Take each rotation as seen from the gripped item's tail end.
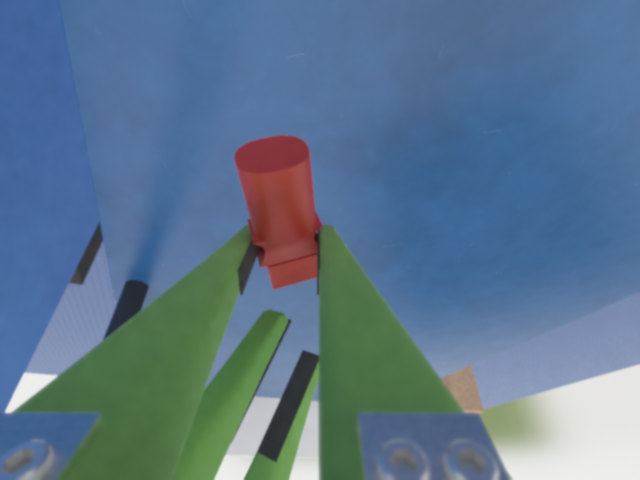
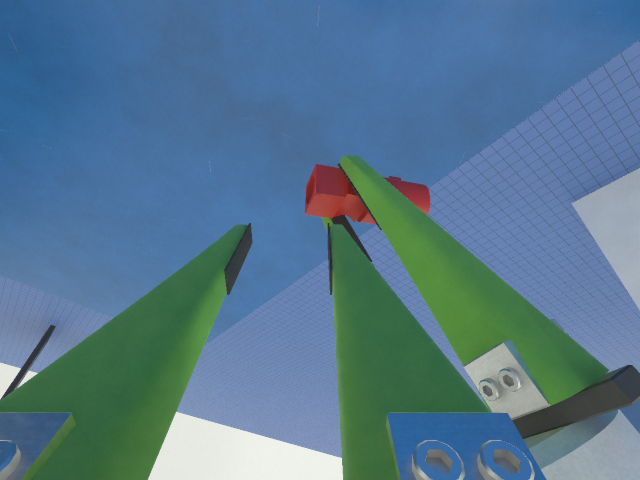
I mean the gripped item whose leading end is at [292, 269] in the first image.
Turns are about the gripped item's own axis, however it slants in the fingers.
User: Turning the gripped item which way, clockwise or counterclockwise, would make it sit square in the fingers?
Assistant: clockwise
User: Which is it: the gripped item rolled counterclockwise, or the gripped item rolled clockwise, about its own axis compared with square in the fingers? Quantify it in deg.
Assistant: counterclockwise, 17°
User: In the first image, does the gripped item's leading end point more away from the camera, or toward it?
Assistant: away
